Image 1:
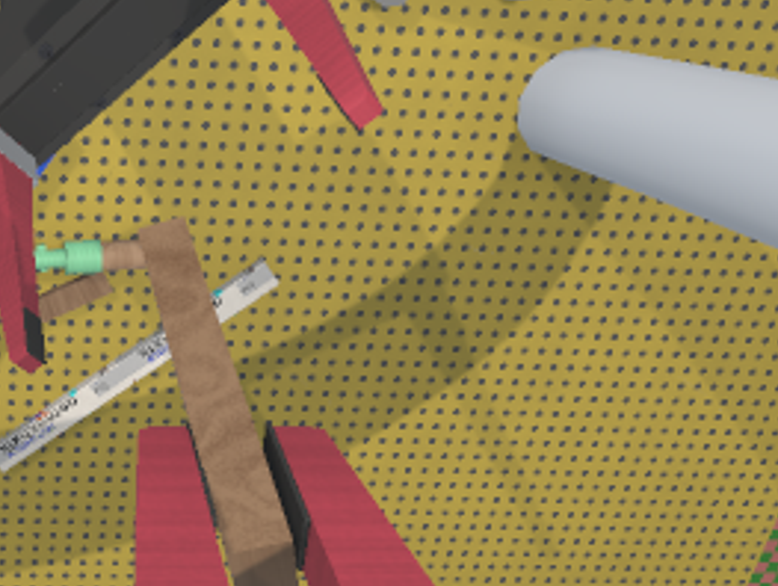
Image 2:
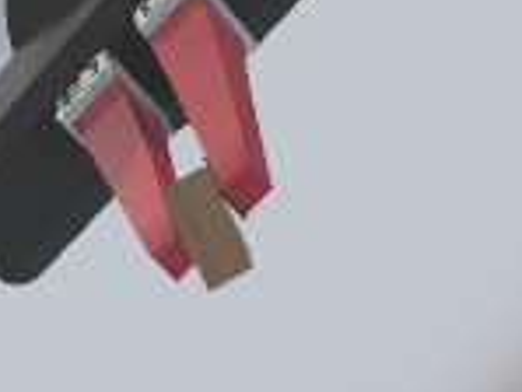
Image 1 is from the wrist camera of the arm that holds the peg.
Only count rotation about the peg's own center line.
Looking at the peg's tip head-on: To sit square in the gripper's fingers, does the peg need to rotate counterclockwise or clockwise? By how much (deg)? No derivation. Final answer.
counterclockwise, 15°
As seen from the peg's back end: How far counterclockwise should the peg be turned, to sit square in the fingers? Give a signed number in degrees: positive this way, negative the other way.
-15
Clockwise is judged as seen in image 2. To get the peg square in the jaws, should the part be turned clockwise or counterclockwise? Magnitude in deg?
counterclockwise, 15°
